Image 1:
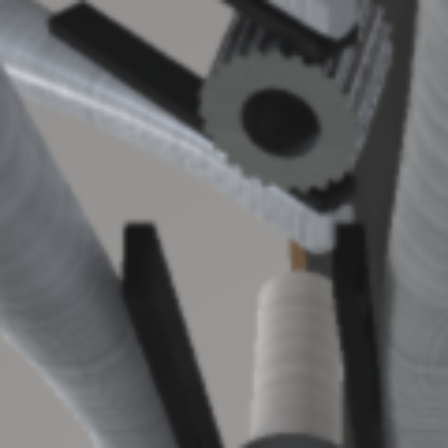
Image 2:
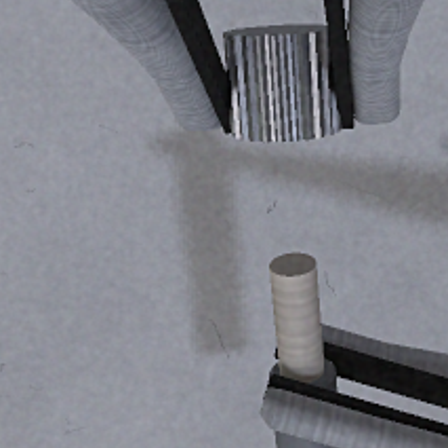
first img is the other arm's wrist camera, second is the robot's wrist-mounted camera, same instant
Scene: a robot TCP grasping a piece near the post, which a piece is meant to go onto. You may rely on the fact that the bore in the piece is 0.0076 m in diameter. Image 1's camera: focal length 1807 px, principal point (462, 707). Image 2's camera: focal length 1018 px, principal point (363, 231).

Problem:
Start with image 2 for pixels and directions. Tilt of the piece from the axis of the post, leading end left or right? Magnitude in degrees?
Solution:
1° left
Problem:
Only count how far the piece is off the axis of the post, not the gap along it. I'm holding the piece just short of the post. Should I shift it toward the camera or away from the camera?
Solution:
I should shift it away from the camera.
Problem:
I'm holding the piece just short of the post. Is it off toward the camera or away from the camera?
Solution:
It's off toward the camera.
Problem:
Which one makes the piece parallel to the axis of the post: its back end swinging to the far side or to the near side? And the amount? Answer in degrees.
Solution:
11° to the near side
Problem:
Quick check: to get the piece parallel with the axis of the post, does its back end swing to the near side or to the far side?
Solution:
Near side
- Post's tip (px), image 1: (301, 303)
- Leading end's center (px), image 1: (280, 123)
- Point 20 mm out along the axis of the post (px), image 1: (308, 153)
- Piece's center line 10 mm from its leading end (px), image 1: (304, 59)
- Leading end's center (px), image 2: (286, 131)
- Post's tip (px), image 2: (292, 264)
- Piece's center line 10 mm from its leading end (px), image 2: (281, 59)
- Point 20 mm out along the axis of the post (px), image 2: (282, 142)
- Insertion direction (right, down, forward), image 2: [0.04, 0.88, 0.47]
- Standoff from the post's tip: 22.8 mm
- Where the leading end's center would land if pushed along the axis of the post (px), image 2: (298, 272)
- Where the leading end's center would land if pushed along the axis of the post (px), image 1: (270, 293)
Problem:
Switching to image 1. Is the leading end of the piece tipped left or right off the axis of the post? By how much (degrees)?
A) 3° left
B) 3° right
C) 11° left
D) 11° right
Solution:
C
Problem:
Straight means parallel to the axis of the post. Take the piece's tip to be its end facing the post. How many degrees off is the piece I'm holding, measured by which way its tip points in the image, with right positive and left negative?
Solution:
-11°
